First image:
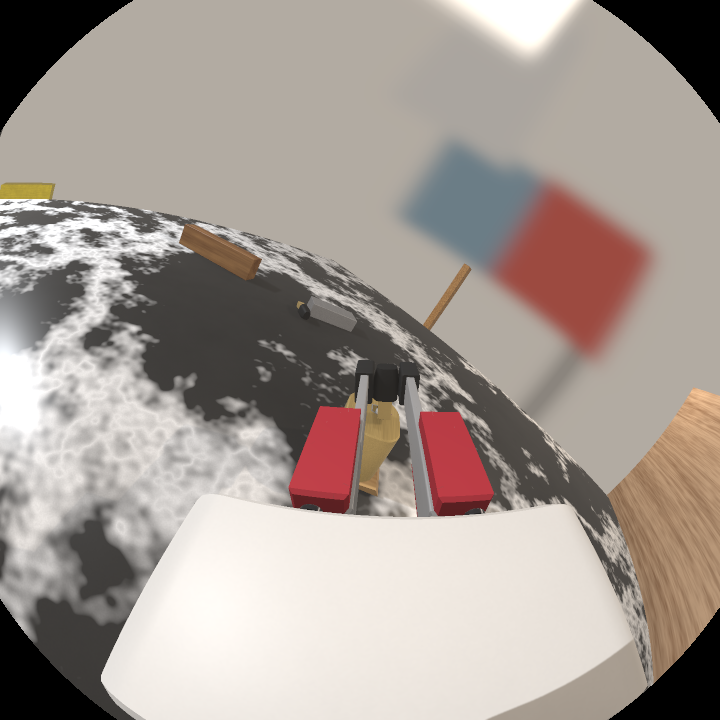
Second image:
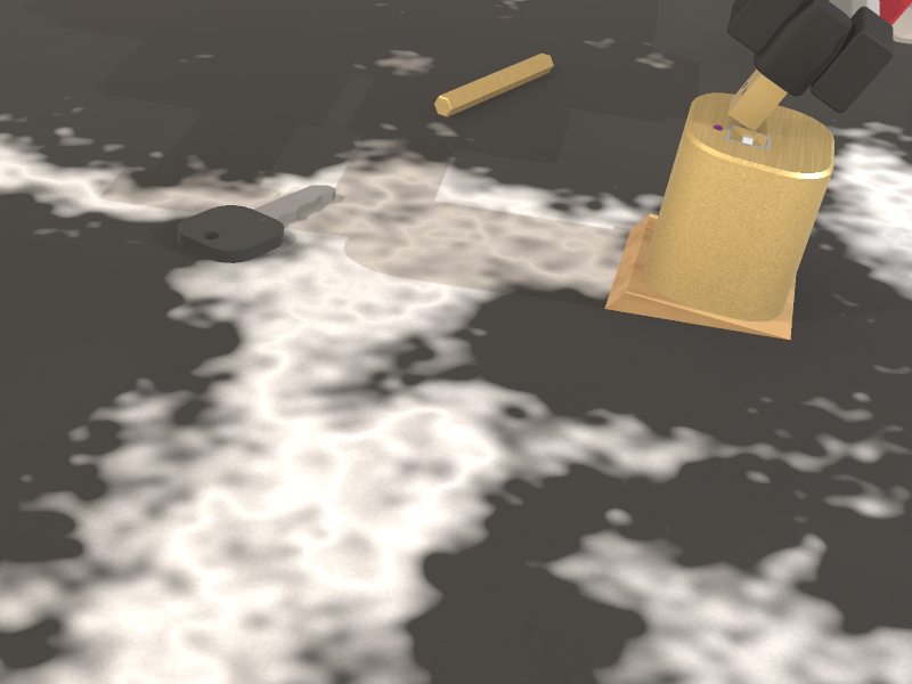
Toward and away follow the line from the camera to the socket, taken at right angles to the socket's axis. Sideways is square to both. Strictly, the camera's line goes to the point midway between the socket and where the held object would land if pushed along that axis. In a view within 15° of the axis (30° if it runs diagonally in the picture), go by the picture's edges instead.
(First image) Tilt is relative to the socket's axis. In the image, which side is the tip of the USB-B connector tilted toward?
Right

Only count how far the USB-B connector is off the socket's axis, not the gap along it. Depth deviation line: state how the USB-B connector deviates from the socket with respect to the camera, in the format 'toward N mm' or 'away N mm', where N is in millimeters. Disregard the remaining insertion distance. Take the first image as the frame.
toward 5.5 mm

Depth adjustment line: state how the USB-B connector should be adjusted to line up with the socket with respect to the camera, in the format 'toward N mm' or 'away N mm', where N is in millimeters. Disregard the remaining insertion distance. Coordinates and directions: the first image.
away 5.5 mm

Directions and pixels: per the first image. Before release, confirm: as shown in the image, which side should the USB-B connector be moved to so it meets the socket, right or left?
Left

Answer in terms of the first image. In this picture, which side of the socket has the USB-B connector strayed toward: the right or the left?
It has strayed toward the right.
